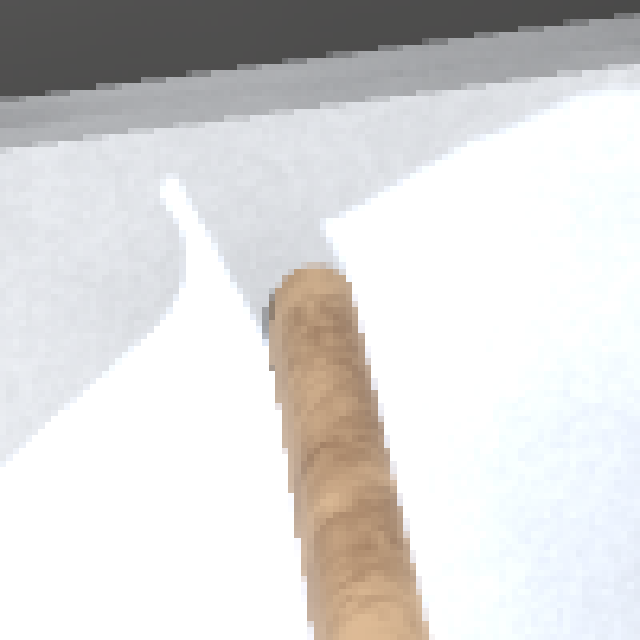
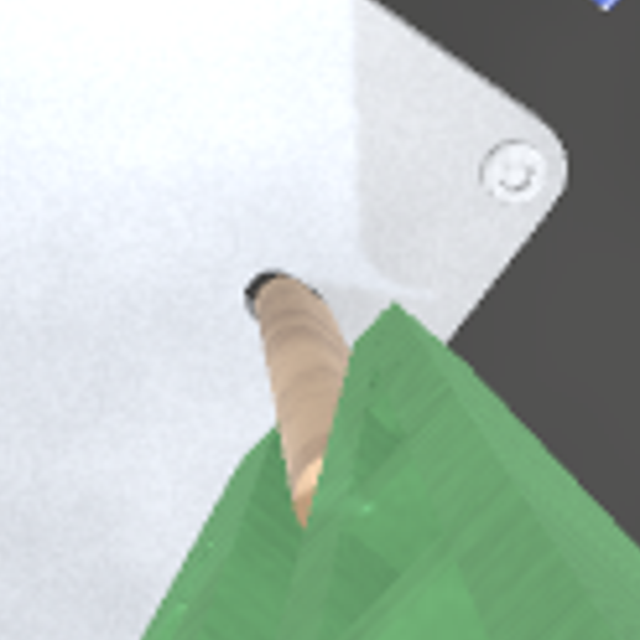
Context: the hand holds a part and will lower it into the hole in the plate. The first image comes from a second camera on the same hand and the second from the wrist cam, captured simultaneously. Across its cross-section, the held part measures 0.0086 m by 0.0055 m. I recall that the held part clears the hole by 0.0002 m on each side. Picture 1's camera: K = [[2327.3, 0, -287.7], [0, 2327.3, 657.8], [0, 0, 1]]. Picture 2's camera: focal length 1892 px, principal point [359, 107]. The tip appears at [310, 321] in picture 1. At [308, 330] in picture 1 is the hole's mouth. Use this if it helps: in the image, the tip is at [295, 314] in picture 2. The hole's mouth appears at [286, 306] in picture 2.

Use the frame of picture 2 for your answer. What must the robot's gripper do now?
Tilt the part's rear end 12° away from the camera, pivoting on its tip. Turn it 6° counterclockwise, as seen from its rear end. Shift the part 1 mm left and 1 mm toward the camera. Then push it straight in.

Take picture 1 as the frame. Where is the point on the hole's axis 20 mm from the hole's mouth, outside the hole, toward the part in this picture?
[384, 432]

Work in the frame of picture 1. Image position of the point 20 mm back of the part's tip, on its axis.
[337, 466]

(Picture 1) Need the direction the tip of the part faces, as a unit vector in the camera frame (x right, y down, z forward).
[0.13, -0.57, 0.81]

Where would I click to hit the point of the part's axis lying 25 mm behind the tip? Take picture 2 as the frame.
[309, 356]

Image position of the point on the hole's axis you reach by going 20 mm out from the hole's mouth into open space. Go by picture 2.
[300, 381]

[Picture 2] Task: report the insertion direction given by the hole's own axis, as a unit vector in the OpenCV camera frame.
[-0.10, -0.24, 0.97]

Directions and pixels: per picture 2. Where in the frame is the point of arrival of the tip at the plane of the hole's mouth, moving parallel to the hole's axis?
[294, 311]

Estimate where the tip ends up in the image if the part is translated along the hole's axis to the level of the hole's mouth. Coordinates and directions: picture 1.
[307, 317]

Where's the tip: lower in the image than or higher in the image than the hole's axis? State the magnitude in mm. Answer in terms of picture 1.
1 mm higher
